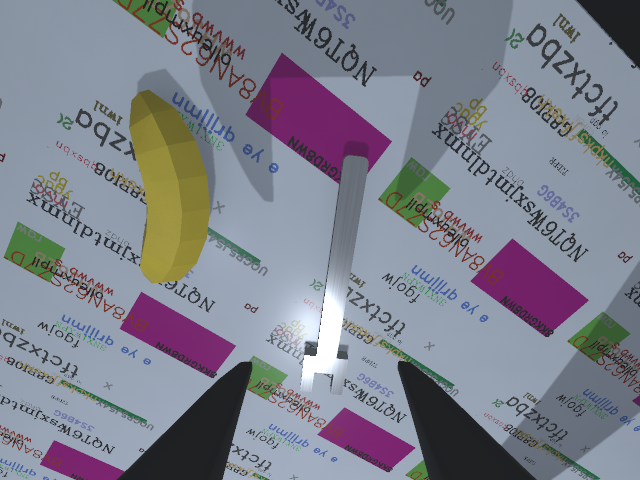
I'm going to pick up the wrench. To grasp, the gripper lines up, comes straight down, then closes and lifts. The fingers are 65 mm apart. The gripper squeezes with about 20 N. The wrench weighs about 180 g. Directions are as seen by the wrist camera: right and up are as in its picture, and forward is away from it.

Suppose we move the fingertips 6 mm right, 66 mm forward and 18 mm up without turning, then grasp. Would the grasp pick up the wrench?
Yes

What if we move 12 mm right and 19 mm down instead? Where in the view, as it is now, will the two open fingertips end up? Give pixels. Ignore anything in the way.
[278, 407] and [424, 407]

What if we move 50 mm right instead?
[364, 365] and [510, 365]

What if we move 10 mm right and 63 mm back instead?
[235, 478] and [512, 479]

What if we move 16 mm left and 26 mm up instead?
[216, 306] and [361, 306]
